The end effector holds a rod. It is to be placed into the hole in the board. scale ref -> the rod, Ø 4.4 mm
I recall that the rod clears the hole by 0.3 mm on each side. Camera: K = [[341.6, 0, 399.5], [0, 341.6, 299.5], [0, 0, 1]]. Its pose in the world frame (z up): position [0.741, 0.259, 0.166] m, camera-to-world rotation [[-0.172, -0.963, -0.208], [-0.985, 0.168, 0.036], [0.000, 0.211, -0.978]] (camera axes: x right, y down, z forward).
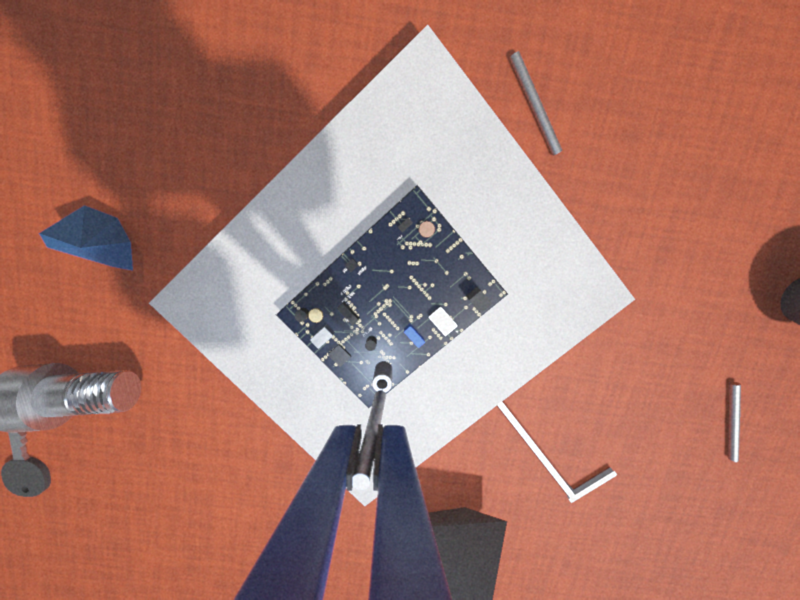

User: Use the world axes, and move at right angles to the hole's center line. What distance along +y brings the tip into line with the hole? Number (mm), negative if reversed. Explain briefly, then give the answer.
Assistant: Move right ≈ 0.1 mm, along [-0.28, -0.96, 0.00]
Move to the far side ≈ 0.5 mm, along [-0.96, 0.28, 0.00]
y: 0.1 × -0.96 + 0.5 × 0.28 = 0.0 mm
Answer: 0.0
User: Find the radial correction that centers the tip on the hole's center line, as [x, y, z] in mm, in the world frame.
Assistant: [-0.5, 0.1, 0.0]
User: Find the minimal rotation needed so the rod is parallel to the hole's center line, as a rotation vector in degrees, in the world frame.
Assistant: [3, 0, 0]
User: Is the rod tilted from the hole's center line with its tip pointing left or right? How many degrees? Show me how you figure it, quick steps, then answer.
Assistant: Tip at [380, 395]
30 mm back along its center line: [369, 444]
If it were straight, that would be at [374, 444]
The difference has a component of 5.6 px left
At about 3.42 px/mm, that's 5.6 / 3.42 = 1.6 mm
Its rear end leans asin(1.6 / 30) = 3° that way, so its tip points right
Answer: Right, 3°
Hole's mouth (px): [382, 384]
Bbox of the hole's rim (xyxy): [375, 378, 388, 389]
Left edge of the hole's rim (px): [376, 383]
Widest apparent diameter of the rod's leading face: 12 px
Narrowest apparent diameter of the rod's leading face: 11 px
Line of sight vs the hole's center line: 26°
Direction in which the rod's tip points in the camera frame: [0.06, -0.21, 0.98]
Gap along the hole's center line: 10.3 mm
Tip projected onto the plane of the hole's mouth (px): [382, 382]
